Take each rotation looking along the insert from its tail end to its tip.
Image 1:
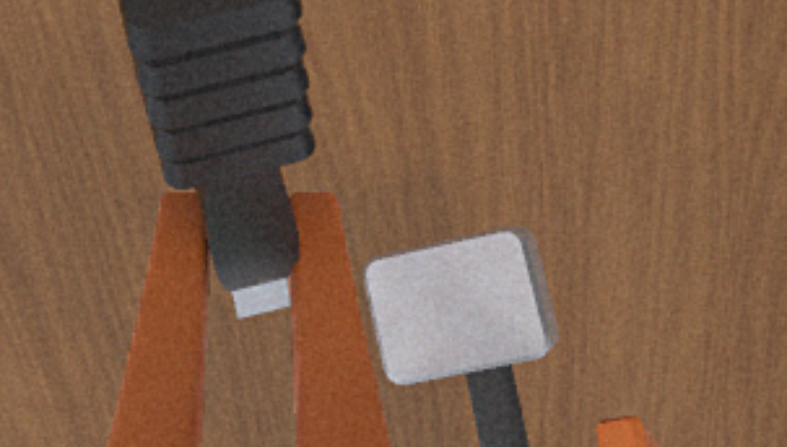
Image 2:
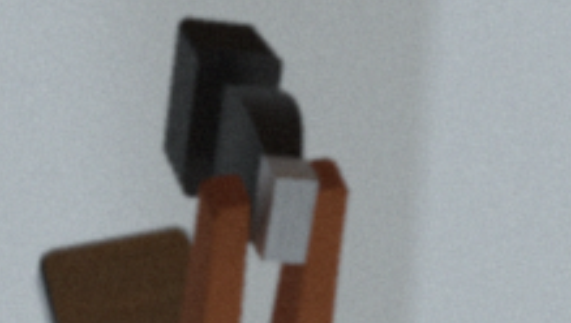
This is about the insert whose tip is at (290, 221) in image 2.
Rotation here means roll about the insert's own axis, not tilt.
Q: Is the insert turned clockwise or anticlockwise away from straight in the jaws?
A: Anticlockwise

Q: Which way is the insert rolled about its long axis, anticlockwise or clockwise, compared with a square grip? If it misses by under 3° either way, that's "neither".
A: Anticlockwise
